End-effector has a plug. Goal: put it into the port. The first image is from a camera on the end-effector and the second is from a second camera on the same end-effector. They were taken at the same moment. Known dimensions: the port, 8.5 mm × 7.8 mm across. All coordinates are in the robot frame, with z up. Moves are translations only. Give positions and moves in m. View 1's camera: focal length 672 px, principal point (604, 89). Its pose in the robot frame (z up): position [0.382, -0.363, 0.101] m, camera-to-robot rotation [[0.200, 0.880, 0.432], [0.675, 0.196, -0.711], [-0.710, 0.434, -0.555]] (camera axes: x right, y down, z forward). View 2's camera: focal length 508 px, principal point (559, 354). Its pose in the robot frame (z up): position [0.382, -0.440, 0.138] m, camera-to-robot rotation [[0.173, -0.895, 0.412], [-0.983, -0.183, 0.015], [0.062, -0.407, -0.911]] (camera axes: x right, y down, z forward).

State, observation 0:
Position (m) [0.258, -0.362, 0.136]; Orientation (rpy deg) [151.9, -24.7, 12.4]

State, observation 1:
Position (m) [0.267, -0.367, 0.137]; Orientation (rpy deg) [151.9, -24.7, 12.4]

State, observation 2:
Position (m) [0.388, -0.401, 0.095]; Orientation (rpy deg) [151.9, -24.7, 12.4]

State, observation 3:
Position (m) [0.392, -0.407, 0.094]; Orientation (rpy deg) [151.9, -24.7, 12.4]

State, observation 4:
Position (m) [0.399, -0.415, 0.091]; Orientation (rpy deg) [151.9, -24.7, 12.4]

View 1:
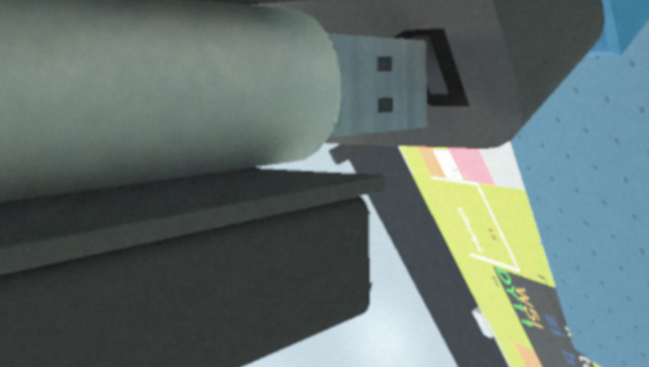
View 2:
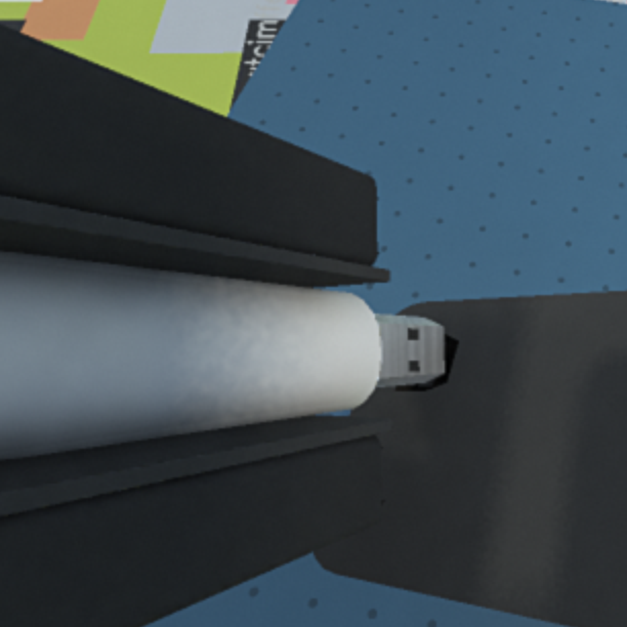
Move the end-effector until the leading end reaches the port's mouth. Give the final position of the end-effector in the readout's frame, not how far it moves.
[0.399, -0.415, 0.088]
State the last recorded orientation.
[151.9, -24.7, 12.4]
